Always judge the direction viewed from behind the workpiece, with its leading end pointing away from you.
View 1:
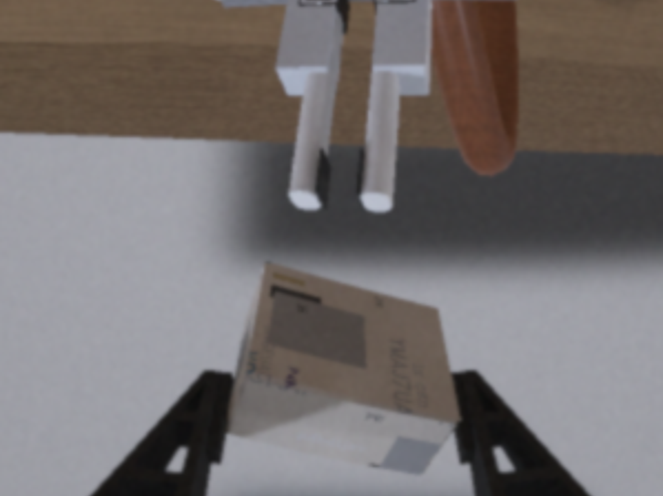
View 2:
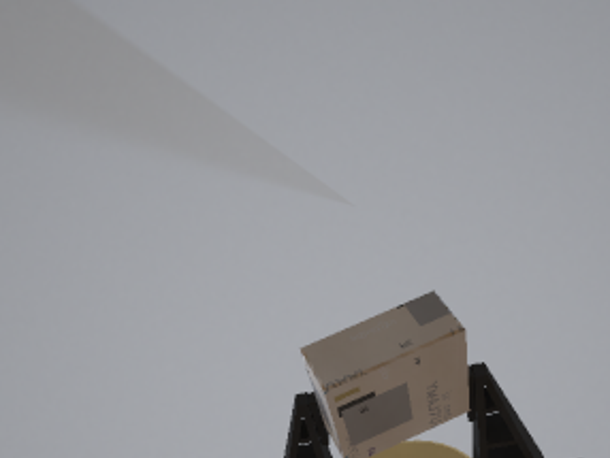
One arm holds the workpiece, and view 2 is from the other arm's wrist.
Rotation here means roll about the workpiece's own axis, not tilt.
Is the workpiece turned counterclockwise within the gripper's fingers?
no
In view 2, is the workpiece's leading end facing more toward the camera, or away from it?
toward
